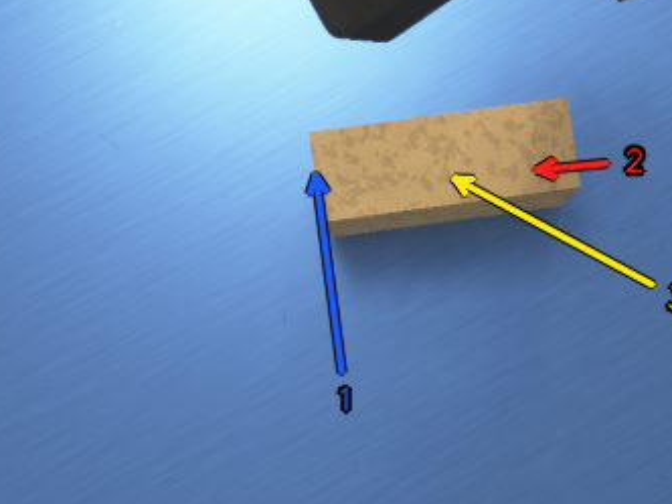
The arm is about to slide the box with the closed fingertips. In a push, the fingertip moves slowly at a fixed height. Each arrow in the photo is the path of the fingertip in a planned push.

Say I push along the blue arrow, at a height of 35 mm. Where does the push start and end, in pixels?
From (341, 371) to (315, 175)

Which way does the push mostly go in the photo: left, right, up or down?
up

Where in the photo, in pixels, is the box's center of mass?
(441, 171)

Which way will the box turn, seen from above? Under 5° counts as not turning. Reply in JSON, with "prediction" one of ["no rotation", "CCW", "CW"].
{"prediction": "CW"}
